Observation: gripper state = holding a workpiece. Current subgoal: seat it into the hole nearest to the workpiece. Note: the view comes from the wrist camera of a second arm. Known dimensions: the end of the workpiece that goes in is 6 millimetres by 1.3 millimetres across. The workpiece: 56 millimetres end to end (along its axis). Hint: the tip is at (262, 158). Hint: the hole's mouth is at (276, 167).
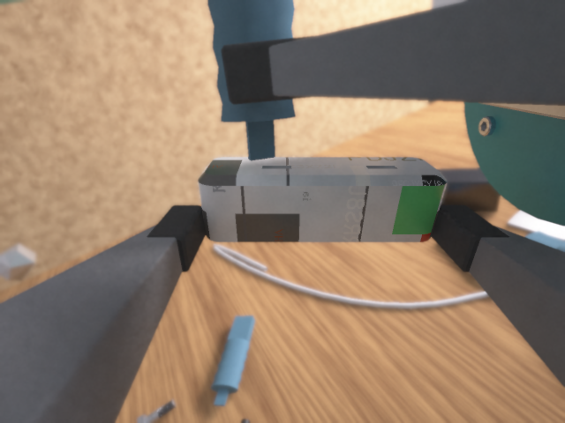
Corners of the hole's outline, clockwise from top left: (262, 165), (291, 165), (291, 168), (261, 168)
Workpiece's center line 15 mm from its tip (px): (257, 84)
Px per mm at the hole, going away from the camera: 1.5
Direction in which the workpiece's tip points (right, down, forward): [0.03, 0.92, 0.39]
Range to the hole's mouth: 6.5 cm
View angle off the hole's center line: 70°
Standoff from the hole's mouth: 2.1 mm
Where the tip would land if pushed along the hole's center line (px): (262, 167)
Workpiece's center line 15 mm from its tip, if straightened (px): (259, 84)
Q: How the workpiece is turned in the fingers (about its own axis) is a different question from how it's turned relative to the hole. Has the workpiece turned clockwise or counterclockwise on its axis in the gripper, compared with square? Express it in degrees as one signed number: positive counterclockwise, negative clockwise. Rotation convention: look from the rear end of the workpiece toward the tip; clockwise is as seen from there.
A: 30
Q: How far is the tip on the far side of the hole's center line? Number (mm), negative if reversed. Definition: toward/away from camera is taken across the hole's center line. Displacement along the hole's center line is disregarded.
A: -0.2
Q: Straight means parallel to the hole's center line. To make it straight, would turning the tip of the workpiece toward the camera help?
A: No
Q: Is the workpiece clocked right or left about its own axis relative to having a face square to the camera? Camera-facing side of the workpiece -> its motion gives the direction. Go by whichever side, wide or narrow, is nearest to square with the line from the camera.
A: Right
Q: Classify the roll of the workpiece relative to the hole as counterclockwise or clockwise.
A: Counterclockwise
